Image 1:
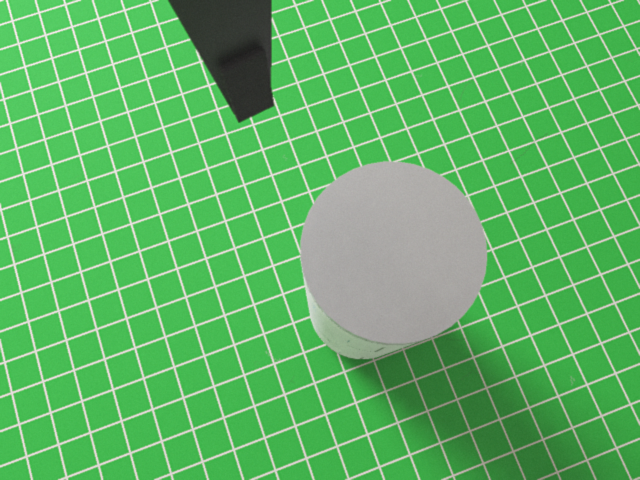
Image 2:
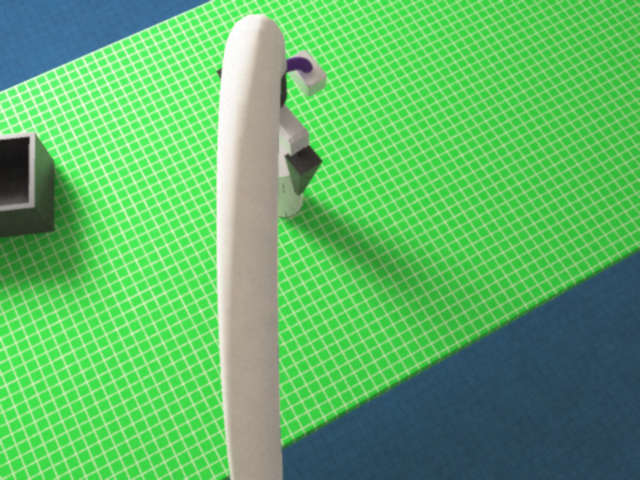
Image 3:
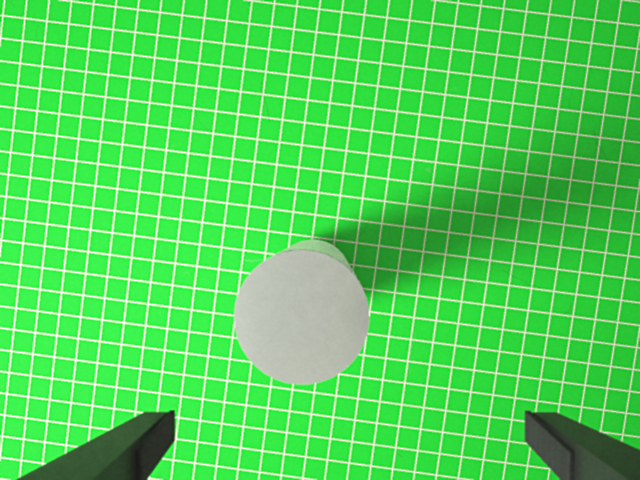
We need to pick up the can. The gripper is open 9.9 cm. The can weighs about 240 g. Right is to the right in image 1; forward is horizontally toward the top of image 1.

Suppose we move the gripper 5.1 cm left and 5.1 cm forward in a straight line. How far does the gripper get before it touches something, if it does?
All the way
